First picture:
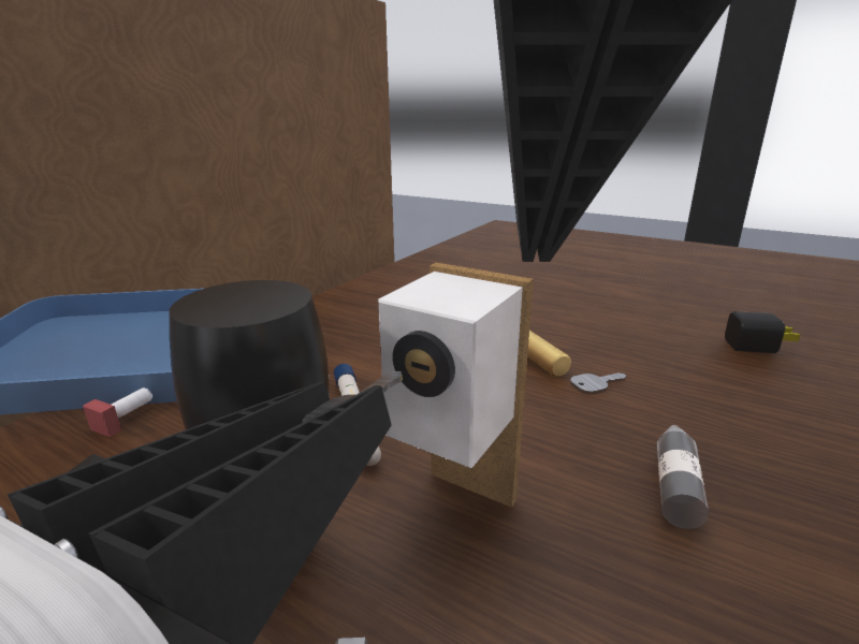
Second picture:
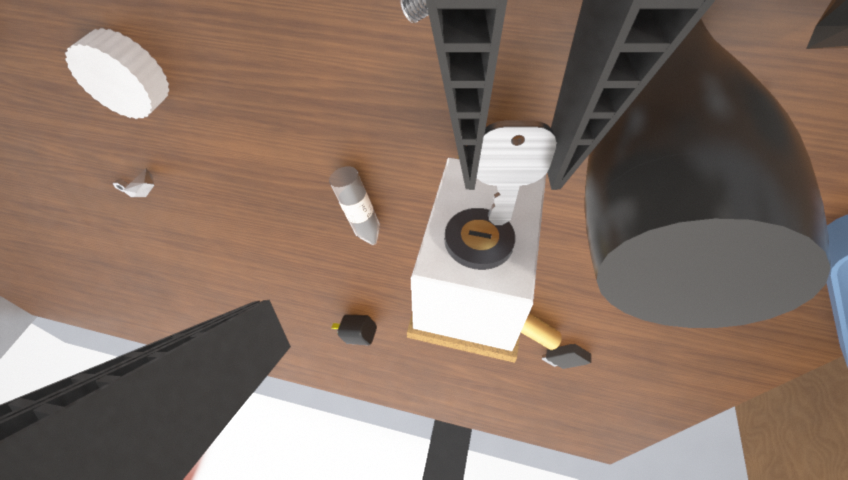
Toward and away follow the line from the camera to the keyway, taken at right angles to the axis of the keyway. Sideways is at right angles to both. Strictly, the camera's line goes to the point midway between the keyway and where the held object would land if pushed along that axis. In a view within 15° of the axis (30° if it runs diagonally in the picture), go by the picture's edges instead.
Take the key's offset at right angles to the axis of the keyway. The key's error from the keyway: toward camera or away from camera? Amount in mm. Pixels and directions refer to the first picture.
Away from camera, 5.1 mm.
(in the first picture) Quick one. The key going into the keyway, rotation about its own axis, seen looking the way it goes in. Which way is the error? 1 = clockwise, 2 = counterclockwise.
2
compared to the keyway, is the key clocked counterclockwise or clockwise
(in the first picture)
counterclockwise
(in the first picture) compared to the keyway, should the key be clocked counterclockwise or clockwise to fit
clockwise
